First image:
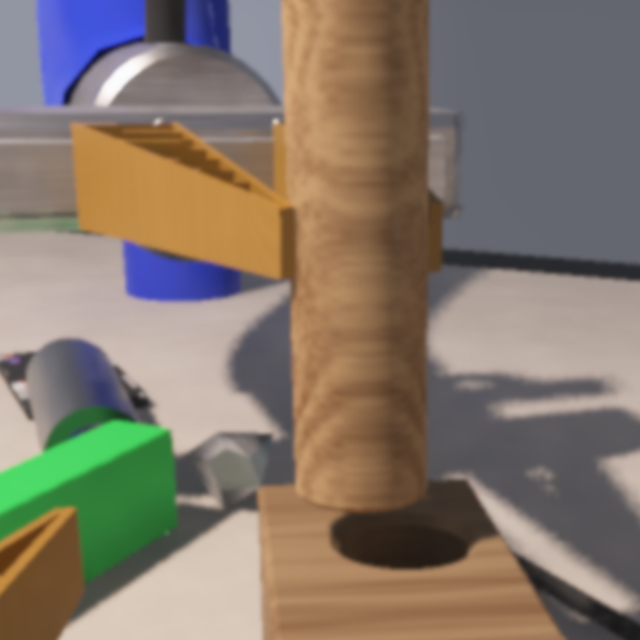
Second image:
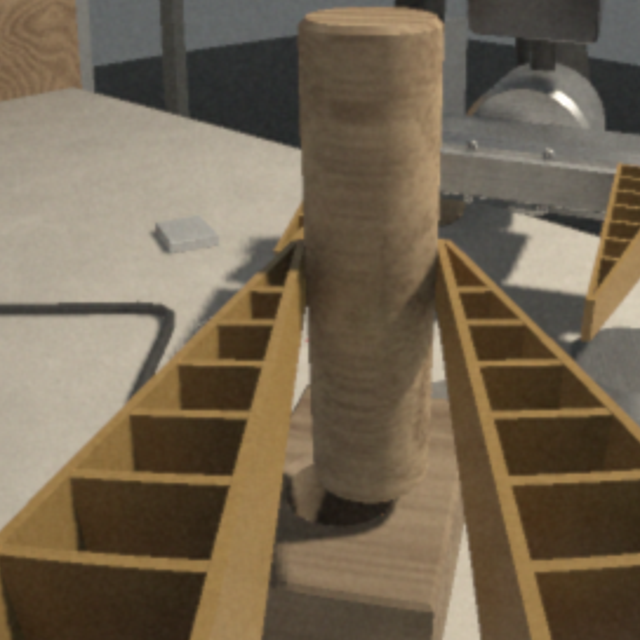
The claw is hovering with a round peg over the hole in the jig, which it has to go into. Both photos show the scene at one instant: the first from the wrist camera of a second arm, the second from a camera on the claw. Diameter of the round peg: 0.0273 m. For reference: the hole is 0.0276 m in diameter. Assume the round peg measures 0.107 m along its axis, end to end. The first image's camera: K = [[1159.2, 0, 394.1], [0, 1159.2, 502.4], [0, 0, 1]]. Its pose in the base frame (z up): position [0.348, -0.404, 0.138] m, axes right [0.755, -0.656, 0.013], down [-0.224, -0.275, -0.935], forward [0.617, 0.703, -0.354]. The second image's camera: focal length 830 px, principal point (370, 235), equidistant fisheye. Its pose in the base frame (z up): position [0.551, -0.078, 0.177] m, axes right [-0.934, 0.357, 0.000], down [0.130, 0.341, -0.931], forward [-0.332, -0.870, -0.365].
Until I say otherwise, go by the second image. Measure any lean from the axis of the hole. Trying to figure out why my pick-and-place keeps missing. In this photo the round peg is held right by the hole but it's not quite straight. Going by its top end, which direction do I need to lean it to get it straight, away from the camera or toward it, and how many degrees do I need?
Away from the camera, 2°
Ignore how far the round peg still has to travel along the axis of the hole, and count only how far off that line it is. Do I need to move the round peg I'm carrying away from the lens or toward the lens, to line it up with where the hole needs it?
I need to move it away from the lens.
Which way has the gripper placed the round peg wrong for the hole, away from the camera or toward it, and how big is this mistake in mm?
Toward the camera, 6 mm.
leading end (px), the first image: (361, 493)
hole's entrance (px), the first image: (404, 539)
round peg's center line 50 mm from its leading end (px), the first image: (358, 252)
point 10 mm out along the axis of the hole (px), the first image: (405, 495)
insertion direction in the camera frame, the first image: [-0.01, 0.94, 0.35]
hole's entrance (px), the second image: (339, 485)
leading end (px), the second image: (370, 468)
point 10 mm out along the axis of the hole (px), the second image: (339, 453)
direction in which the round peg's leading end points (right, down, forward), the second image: [0.00, 0.91, 0.40]
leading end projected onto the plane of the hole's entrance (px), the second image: (370, 498)
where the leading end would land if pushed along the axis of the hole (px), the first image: (361, 535)
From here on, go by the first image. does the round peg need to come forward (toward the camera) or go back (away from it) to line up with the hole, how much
forward, 2 mm
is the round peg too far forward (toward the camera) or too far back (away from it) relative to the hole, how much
too far back, 2 mm
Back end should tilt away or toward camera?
toward
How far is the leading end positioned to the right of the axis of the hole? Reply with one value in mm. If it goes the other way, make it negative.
-9
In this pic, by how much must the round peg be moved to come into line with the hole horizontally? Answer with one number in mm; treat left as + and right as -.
-9 mm
